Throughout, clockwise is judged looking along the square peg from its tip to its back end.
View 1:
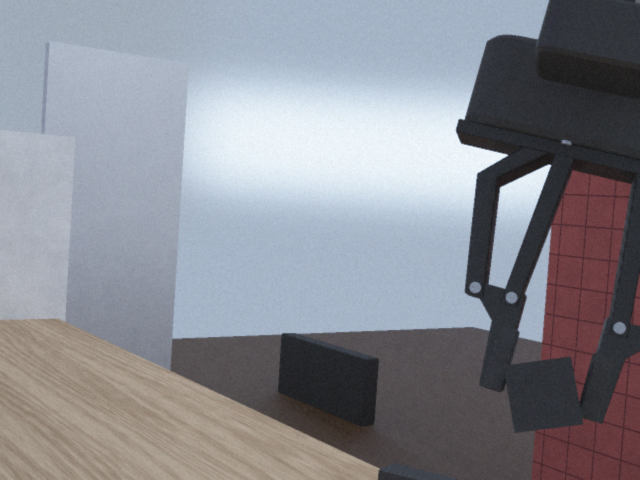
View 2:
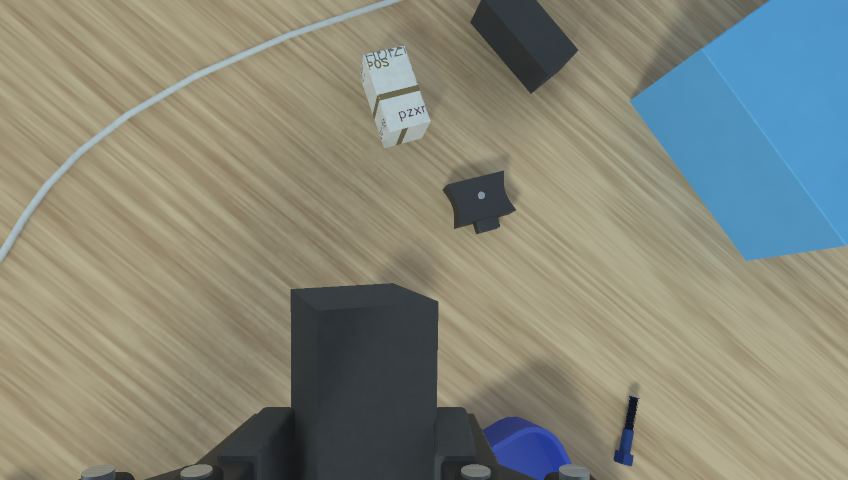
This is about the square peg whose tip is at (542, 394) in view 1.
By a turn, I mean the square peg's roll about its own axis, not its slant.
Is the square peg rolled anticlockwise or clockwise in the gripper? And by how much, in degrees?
Anticlockwise, 25°
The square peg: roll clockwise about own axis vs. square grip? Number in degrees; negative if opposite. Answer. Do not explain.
-25
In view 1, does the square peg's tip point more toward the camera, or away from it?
Toward
